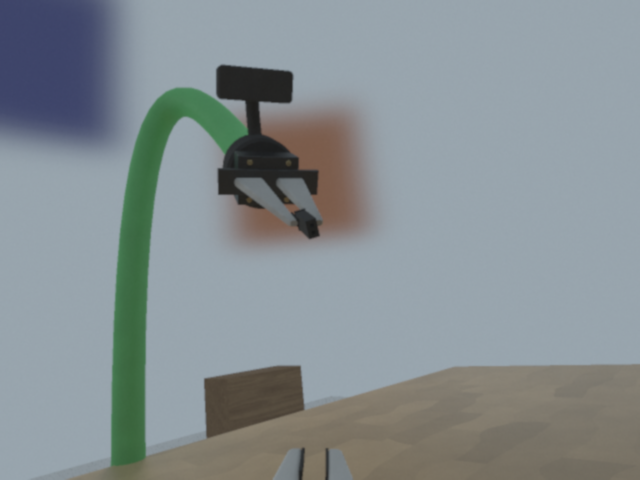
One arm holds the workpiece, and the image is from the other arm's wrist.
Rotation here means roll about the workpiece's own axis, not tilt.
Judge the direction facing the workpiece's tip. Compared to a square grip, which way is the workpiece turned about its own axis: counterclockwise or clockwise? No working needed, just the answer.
counterclockwise
